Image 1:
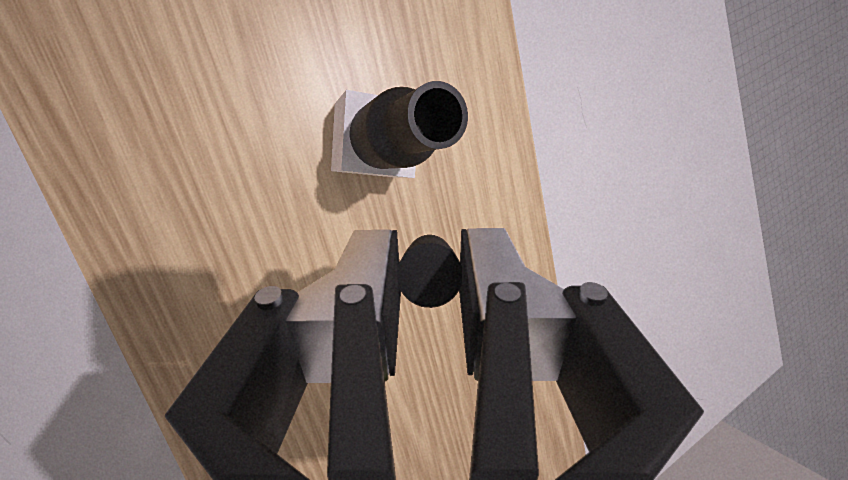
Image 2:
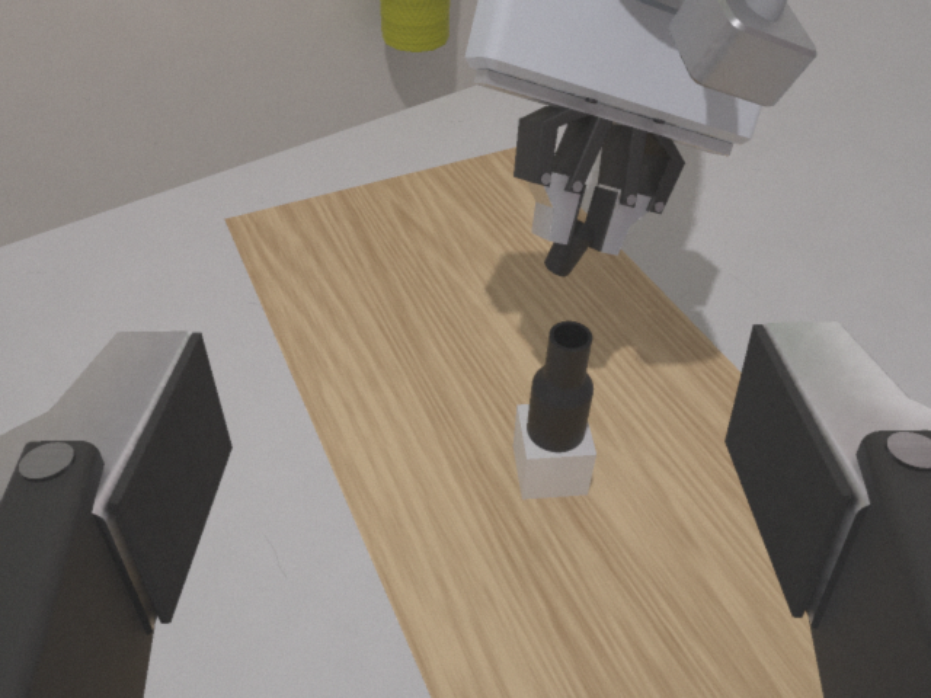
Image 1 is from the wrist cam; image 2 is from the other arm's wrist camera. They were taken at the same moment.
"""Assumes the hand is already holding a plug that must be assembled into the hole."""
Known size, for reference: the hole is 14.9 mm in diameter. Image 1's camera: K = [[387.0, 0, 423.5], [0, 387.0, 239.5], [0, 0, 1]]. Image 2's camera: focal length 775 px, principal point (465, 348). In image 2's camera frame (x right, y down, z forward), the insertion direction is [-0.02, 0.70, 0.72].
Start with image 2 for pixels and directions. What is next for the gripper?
Swing the plug's tail end 20 deg left and 7 deg toward the camera, pivoting on its tip. Shift the plug 10 mm right and 39 mm toward the camera. Then guide it straight in.
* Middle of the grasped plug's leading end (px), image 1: (429, 256)
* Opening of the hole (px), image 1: (438, 115)
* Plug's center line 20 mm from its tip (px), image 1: (429, 273)
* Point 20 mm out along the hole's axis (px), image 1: (471, 103)
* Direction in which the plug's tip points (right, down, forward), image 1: [0.01, -0.15, 0.99]
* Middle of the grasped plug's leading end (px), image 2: (557, 267)
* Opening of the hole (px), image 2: (570, 335)
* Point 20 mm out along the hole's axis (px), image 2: (576, 301)
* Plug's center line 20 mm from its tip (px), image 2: (577, 233)
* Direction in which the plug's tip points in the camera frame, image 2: [-0.37, 0.68, 0.63]
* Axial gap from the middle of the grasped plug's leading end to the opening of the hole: 5 mm
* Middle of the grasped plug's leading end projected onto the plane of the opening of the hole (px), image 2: (556, 274)
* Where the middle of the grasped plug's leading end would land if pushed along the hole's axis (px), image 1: (424, 253)
